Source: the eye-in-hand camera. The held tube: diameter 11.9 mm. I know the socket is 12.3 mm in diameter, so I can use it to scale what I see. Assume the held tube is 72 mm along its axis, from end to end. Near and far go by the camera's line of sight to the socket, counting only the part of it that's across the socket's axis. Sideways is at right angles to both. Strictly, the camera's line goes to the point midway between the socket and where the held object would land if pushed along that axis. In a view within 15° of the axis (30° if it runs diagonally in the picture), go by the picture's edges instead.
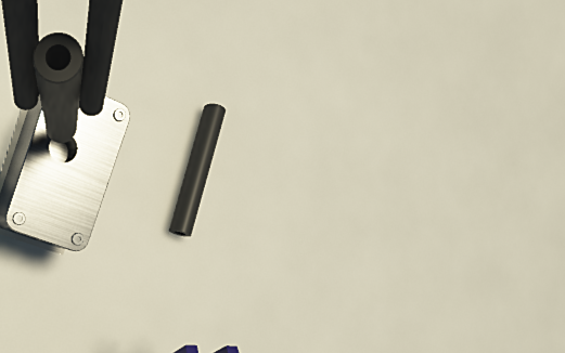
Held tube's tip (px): (61,127)
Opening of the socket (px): (63,147)
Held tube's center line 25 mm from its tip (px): (60,110)
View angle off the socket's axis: 17 degrees
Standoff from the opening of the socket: 16 mm
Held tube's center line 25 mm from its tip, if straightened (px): (81,114)
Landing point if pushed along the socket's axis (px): (51,133)
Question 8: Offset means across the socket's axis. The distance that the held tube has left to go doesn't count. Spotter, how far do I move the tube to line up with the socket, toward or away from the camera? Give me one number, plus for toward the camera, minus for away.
-2 mm
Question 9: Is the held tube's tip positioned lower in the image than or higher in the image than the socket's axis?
Higher
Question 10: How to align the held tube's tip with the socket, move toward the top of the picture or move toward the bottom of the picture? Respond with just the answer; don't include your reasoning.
Down
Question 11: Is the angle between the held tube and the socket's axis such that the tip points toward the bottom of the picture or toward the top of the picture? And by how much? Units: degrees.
10 degrees down
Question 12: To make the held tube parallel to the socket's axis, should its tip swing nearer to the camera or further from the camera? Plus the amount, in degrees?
12 degrees nearer
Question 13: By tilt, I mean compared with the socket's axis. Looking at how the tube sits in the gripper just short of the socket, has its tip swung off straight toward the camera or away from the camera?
Its tip has swung 12° away from the camera.
